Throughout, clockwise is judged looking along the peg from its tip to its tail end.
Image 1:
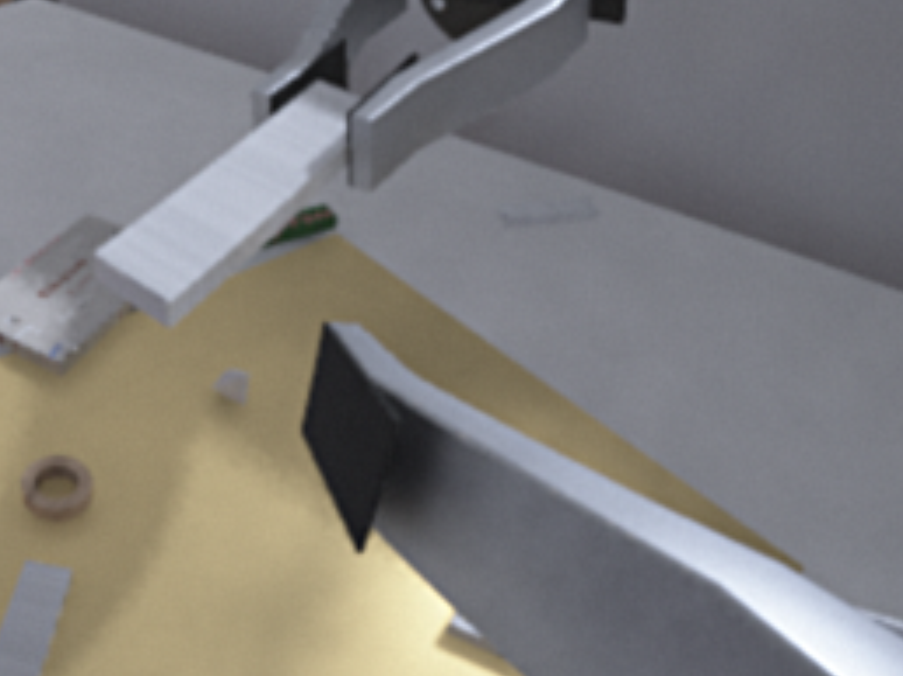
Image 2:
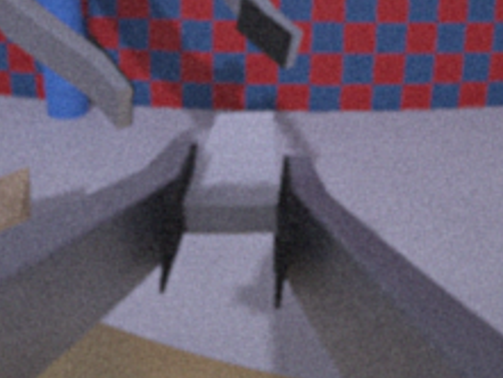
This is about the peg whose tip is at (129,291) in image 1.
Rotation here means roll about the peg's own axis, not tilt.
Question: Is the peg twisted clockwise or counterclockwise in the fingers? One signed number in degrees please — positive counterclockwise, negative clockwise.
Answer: -9.7
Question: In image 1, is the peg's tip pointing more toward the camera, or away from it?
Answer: Toward
